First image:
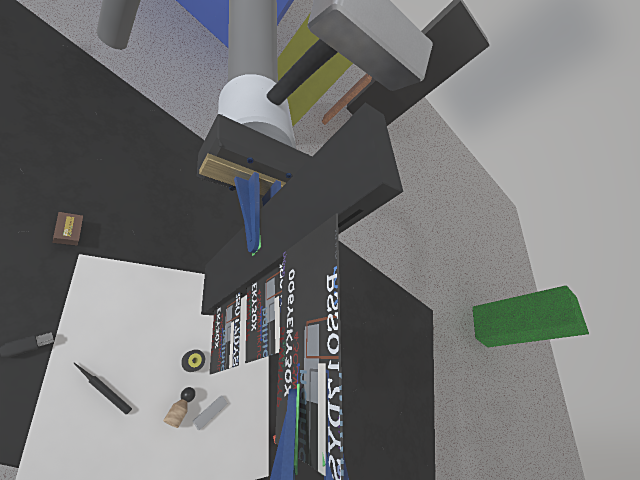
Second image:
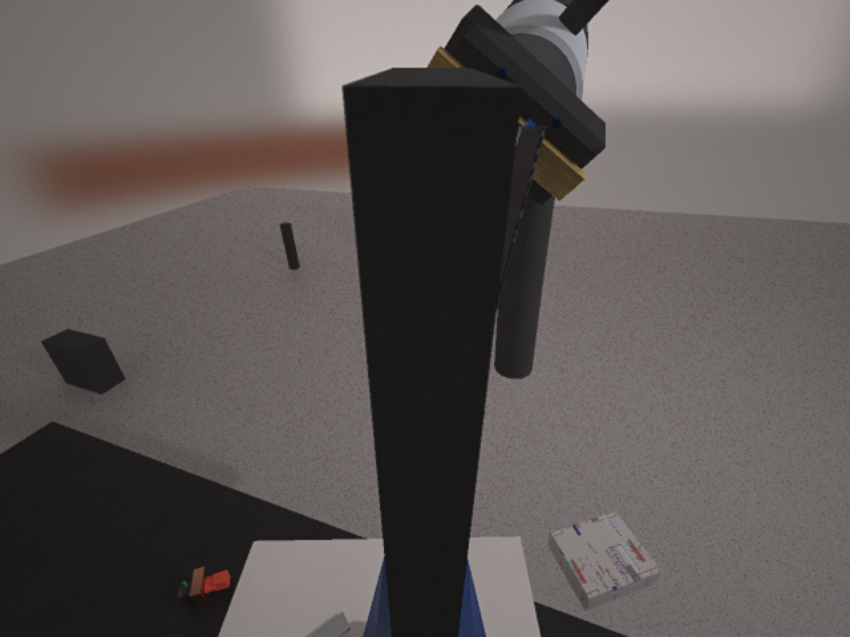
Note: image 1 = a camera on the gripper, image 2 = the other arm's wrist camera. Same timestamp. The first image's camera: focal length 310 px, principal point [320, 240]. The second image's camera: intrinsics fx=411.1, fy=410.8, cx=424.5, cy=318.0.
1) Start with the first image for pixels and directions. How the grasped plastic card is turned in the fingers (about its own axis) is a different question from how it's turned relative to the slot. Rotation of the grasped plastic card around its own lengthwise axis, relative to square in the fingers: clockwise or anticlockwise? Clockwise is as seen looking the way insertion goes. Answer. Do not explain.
Clockwise

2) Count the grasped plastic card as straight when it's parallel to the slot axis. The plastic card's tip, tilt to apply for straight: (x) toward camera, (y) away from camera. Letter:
y

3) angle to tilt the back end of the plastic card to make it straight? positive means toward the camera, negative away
+7°

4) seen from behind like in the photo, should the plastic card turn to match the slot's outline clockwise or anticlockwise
clockwise

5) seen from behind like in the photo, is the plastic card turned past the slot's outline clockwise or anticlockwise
anticlockwise

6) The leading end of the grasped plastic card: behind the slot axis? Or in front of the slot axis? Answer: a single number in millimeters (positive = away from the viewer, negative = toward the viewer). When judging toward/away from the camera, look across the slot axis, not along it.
-20.9

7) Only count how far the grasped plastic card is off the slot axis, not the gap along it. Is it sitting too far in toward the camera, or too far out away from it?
Too far in toward the camera
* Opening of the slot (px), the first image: [325, 235]
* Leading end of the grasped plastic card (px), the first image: [306, 236]
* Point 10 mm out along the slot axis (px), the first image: [326, 252]
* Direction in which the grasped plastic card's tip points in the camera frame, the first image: [0.00, -0.94, 0.35]
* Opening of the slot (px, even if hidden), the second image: [428, 305]
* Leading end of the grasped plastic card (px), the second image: [512, 246]
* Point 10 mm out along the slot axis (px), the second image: [428, 285]
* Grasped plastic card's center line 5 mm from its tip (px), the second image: [508, 241]
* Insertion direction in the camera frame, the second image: [-0.02, 0.54, -0.84]
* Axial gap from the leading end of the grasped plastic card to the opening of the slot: 10.8 mm
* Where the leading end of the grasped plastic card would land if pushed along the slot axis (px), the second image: [520, 265]
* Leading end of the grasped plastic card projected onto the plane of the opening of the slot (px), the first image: [305, 215]
